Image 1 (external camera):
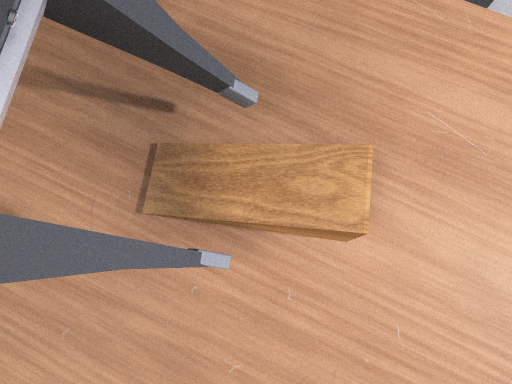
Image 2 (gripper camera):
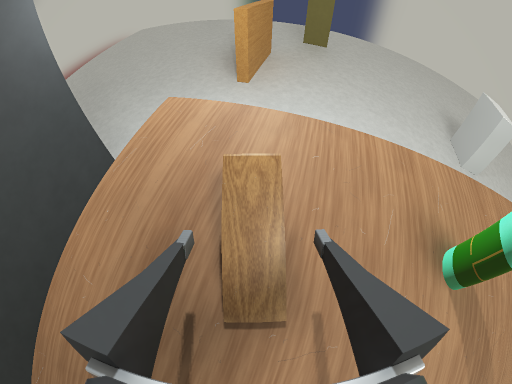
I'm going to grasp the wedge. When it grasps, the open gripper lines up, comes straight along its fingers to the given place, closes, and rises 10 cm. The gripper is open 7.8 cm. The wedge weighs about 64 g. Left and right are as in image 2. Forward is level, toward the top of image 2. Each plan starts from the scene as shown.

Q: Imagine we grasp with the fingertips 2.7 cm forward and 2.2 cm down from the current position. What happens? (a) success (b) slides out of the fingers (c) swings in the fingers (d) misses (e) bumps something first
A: a

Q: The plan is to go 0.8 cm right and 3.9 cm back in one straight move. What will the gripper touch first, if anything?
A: Nothing

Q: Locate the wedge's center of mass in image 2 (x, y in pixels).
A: (253, 218)

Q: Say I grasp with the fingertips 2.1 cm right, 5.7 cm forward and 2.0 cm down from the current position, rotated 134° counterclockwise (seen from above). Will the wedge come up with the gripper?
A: No.

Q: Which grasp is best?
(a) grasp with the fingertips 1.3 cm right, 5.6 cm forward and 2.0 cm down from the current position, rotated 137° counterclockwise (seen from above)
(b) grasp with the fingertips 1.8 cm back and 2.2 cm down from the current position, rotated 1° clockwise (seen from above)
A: (b)
